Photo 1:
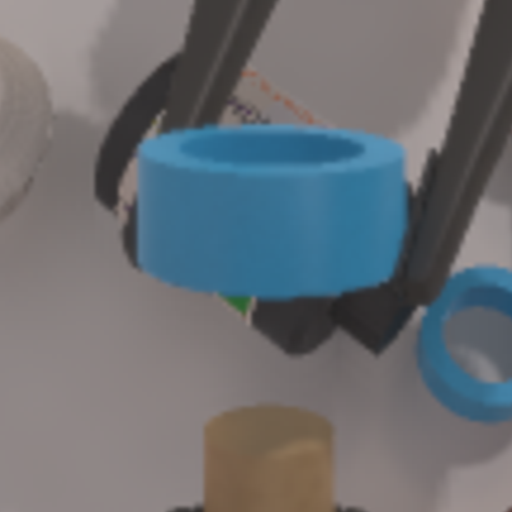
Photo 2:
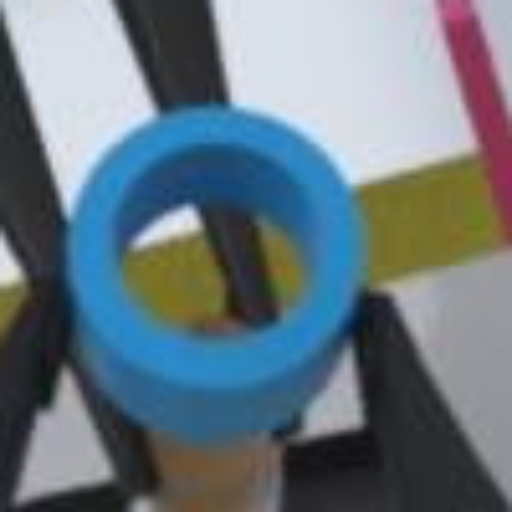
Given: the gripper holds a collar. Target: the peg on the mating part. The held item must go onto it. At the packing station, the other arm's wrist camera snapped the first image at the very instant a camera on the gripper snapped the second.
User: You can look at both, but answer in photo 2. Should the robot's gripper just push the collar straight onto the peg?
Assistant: Yes. It's lined up and straight, so slide it straight on.
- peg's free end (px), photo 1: (269, 429)
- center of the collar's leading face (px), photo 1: (271, 259)
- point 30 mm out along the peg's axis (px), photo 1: (272, 159)
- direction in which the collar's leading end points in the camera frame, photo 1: [-0.01, 1.00, 0.04]
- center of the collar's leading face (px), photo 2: (213, 296)
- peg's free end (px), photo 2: (209, 377)
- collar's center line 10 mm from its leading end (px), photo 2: (215, 248)
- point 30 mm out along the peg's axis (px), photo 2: (215, 242)
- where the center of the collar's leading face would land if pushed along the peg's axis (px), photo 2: (209, 377)
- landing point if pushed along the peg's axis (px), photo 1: (269, 429)
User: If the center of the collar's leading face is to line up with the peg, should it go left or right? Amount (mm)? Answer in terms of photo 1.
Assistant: 0.0 mm
